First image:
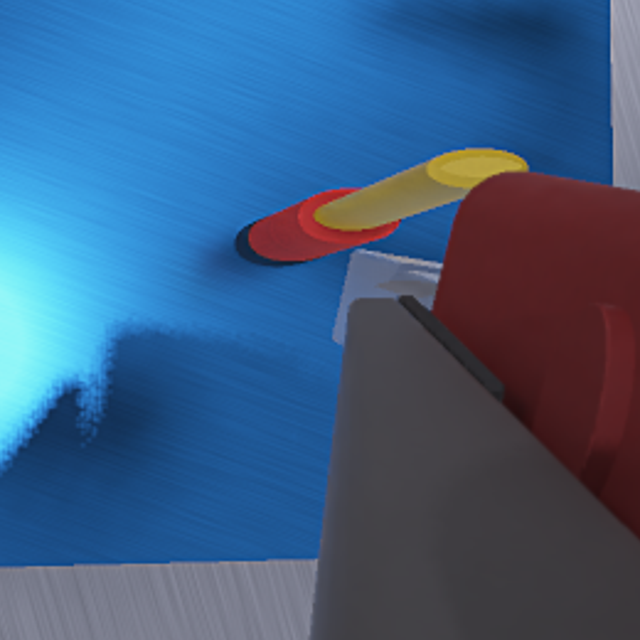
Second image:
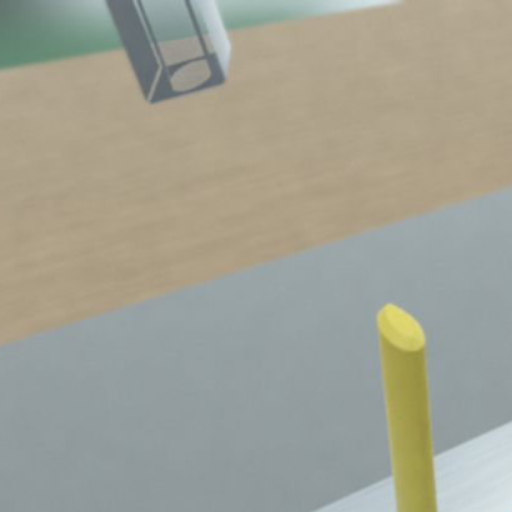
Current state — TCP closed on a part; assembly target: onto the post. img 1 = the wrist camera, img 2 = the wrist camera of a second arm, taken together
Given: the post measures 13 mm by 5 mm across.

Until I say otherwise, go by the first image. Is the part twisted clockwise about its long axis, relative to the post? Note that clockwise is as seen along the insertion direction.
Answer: yes
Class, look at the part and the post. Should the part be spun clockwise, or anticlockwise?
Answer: anticlockwise
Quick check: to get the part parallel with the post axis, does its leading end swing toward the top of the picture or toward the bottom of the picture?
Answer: down
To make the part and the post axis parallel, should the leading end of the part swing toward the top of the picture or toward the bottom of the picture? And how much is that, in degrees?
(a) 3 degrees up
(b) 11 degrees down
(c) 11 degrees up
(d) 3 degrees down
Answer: b
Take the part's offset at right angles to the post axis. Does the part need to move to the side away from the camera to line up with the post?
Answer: Yes
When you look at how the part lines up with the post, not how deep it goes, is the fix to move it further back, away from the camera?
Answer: Yes
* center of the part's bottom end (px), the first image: (424,309)
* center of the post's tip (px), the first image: (481,167)
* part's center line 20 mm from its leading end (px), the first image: (508,339)
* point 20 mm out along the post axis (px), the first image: (556,139)
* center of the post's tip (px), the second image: (399,320)
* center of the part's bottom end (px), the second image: (191,74)
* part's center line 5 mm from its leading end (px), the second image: (177,36)
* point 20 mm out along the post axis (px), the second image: (386,172)
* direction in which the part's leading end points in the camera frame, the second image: [0.23, 0.84, 0.49]
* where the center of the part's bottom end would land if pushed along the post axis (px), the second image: (229,290)
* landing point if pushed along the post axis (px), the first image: (333,321)
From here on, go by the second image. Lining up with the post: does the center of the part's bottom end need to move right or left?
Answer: right
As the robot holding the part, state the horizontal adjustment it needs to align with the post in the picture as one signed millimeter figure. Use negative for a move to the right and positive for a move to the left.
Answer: -21.9 mm
